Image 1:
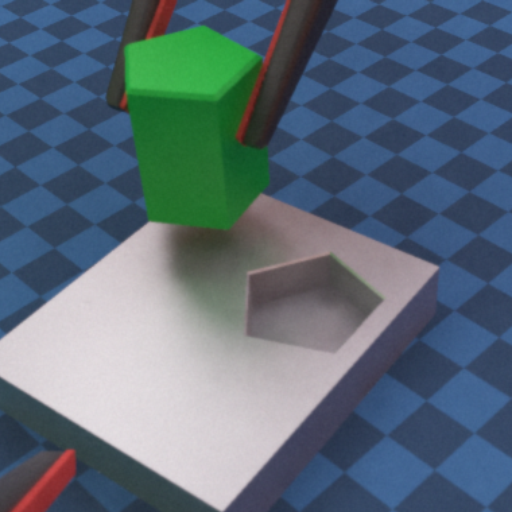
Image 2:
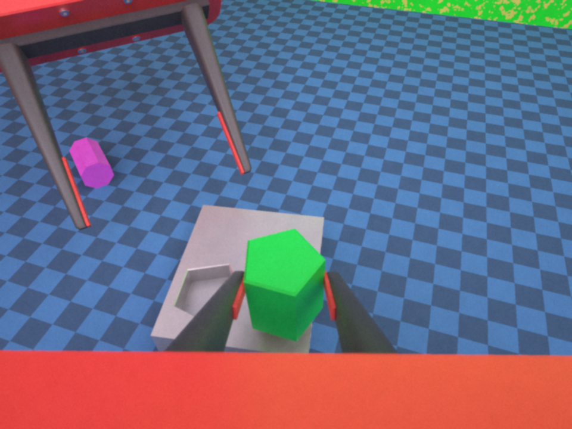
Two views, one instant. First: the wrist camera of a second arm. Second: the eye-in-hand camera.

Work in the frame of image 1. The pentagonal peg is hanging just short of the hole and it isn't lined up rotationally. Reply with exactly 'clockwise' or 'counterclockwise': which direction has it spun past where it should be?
counterclockwise
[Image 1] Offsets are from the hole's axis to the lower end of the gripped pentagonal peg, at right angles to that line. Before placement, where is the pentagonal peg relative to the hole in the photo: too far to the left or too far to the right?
It's too far to the left.
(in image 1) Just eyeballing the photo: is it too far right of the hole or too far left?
It's too far left.
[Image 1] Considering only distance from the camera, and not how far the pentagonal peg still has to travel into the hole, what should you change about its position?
Move it closer to the camera
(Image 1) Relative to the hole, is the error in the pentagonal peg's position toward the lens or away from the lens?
Away from the lens
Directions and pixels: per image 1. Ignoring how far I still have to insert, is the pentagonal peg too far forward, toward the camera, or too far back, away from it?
It's too far back.
